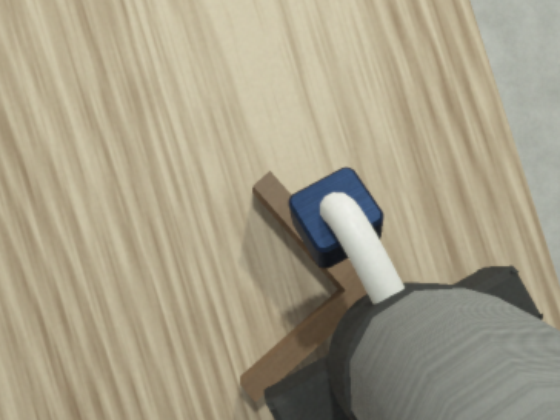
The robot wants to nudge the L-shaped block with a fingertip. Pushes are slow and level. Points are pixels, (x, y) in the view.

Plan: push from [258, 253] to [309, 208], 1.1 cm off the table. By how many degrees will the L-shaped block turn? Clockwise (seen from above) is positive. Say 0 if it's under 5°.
21
